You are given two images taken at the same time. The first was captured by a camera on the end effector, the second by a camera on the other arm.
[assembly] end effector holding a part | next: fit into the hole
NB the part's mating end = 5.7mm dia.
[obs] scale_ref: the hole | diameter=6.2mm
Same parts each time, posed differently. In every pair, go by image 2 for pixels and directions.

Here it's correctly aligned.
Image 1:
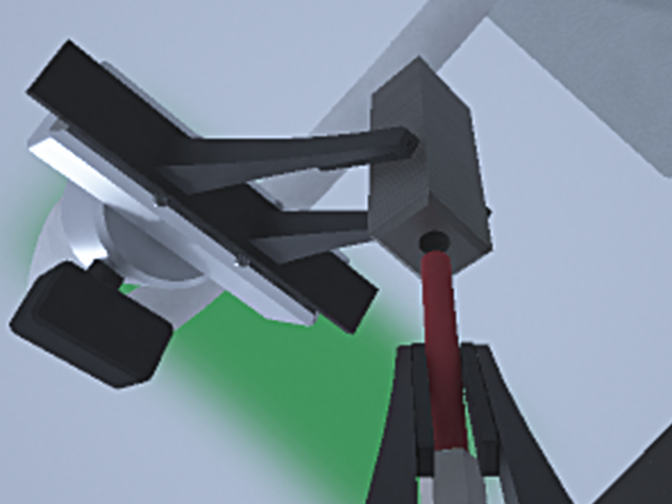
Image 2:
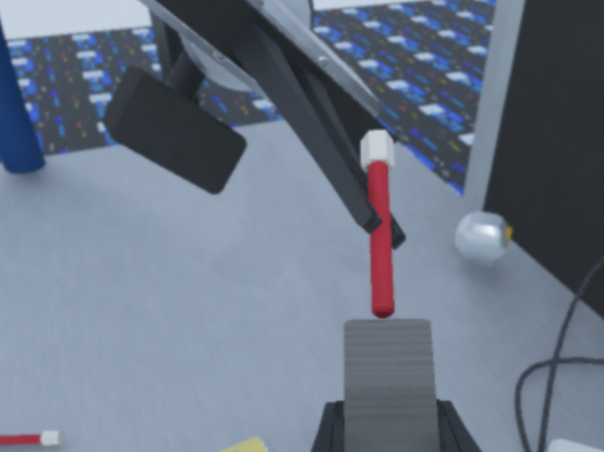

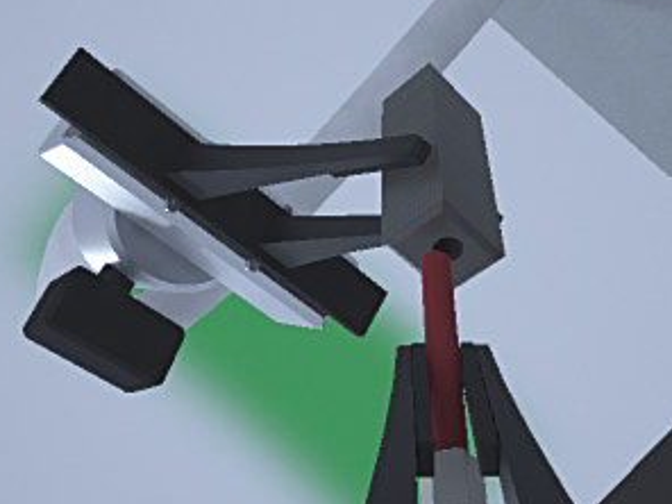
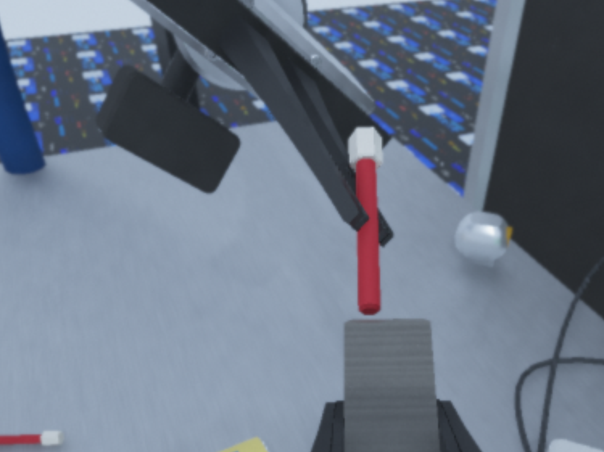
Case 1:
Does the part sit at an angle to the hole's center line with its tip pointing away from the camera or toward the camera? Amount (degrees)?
0.0 degrees

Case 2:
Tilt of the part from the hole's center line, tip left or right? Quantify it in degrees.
0.0 degrees

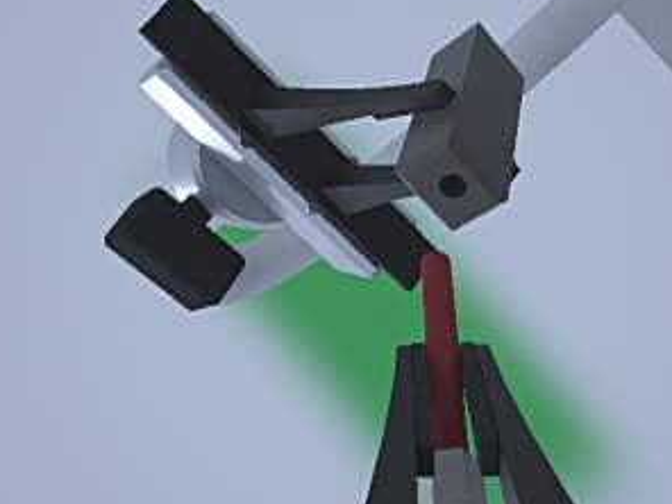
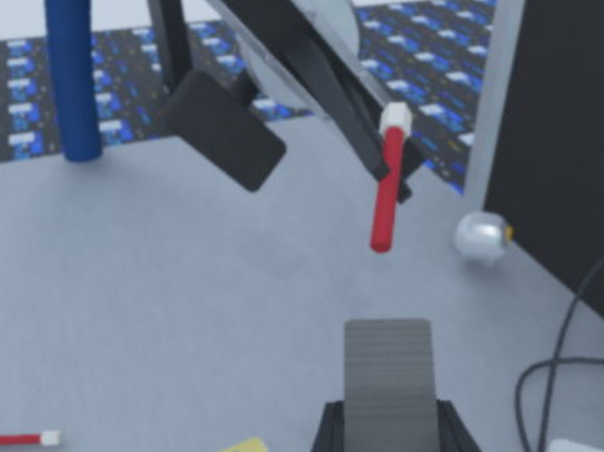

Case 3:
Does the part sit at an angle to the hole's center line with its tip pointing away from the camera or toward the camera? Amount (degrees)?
Toward, 8.9 degrees

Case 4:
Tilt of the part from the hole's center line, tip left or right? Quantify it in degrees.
Left, 6.8 degrees

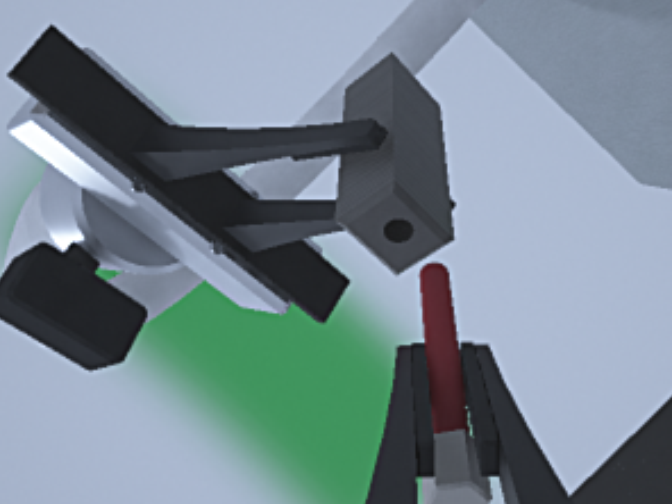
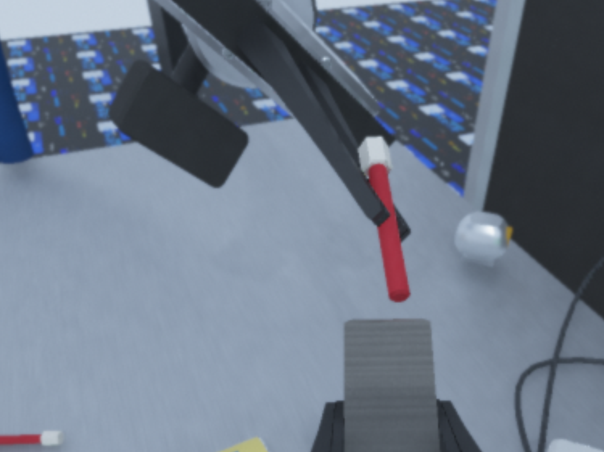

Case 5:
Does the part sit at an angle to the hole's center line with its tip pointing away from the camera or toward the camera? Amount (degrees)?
Toward, 4.8 degrees

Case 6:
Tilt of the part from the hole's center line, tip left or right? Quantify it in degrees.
Right, 6.0 degrees

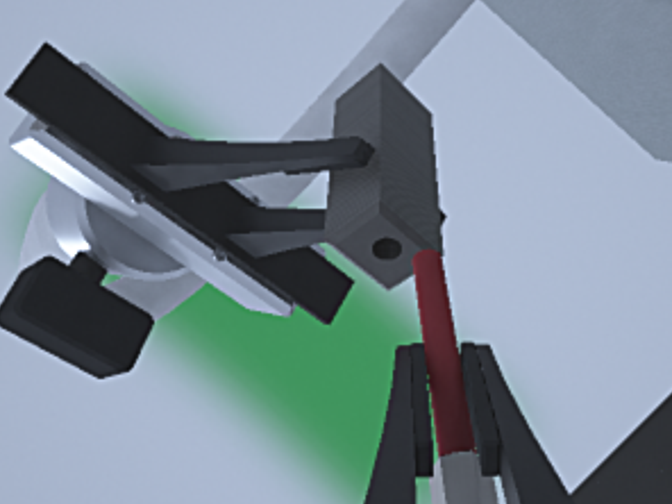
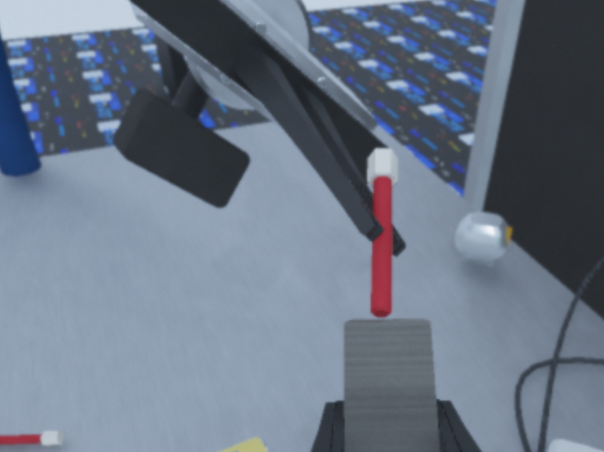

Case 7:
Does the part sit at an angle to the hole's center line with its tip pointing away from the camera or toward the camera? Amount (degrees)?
Toward, 2.8 degrees

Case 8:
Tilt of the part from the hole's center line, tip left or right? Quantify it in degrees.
Left, 2.3 degrees

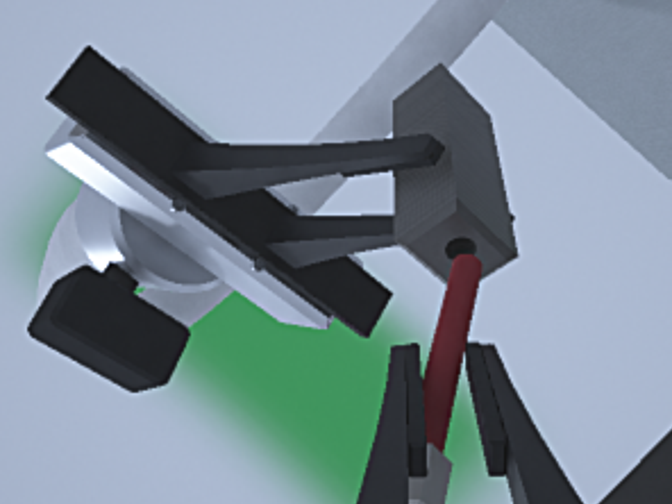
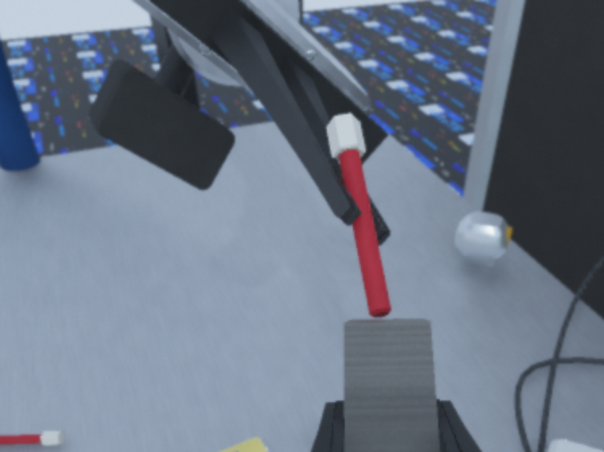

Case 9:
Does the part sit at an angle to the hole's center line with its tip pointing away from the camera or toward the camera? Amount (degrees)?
Away, 9.6 degrees

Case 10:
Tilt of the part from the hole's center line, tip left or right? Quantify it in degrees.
Right, 8.8 degrees
